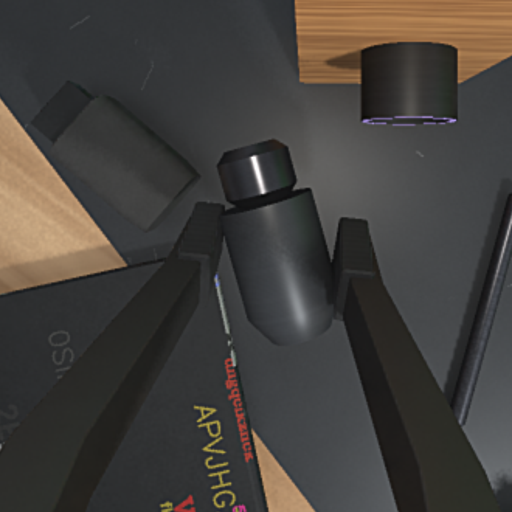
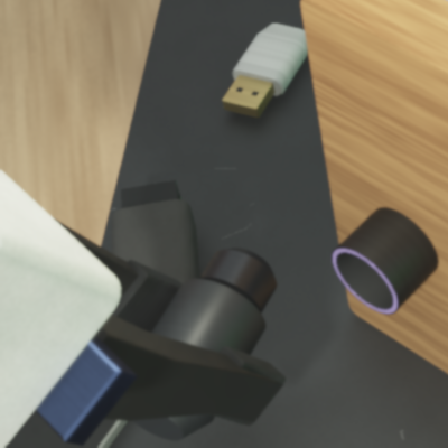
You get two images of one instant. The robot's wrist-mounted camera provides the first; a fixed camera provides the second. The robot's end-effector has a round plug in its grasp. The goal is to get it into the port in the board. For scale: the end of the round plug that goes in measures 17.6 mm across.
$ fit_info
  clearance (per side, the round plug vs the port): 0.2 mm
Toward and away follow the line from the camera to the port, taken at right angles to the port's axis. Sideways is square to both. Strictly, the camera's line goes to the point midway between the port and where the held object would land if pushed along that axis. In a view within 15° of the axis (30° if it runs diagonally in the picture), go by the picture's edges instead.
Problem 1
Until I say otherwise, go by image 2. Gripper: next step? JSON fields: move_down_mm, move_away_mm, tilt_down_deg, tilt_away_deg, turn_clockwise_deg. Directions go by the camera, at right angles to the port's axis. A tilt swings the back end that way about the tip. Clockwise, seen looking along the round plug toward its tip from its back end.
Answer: {"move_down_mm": 22.4, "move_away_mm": -31.7, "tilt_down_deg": -15, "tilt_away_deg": 5, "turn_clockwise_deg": 0}
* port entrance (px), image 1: (408, 121)
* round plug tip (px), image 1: (249, 145)
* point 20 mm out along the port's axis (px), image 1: (408, 214)
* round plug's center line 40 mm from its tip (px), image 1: (293, 304)
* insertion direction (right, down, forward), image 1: [0.00, -1.00, 0.02]
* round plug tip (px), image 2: (250, 263)
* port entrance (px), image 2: (364, 281)
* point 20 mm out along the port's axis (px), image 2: (307, 338)
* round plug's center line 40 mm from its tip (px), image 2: (169, 396)
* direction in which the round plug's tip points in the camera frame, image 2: [0.34, -0.72, 0.61]
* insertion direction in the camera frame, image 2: [0.58, -0.59, 0.56]
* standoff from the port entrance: 4.8 mm
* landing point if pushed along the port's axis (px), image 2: (263, 251)
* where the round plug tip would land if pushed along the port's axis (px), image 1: (249, 125)
